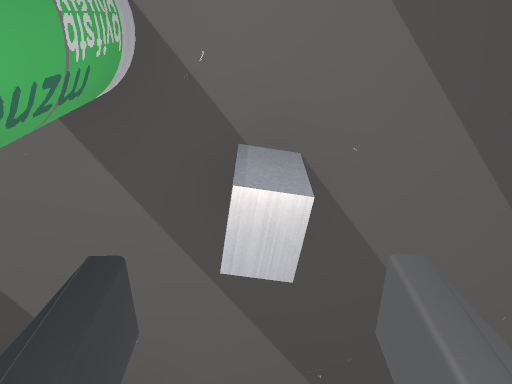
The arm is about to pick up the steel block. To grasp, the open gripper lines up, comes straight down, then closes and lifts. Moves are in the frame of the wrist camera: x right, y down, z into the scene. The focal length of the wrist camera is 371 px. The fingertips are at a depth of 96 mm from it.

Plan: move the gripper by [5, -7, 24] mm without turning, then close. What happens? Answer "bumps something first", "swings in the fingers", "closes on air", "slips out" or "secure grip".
closes on air

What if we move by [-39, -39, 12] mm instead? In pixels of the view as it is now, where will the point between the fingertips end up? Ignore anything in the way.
[121, 151]

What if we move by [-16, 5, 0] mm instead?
[193, 316]

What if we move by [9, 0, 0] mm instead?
[290, 296]
